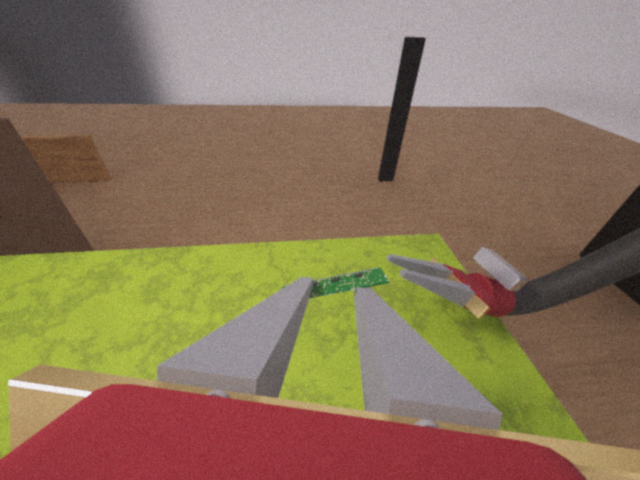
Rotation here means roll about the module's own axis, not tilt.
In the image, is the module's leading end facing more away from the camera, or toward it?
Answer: away
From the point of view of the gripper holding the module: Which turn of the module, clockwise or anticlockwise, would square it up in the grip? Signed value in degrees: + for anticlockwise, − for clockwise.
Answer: -18.0
